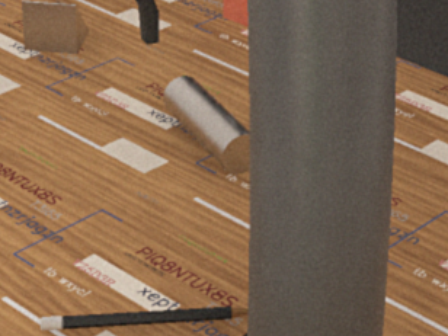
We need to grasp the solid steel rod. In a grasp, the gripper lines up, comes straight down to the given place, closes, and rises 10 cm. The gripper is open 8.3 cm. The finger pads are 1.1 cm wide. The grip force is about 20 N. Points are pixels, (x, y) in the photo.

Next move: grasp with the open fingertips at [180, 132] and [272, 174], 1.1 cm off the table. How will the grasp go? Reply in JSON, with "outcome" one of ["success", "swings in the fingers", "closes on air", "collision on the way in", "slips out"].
{"outcome": "slips out"}
